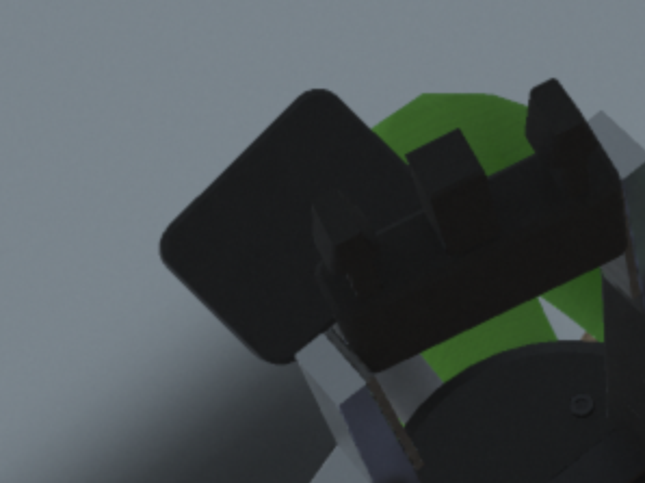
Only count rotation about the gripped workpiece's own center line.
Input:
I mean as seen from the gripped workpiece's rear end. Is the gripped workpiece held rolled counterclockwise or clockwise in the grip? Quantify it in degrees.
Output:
Counterclockwise, 13°
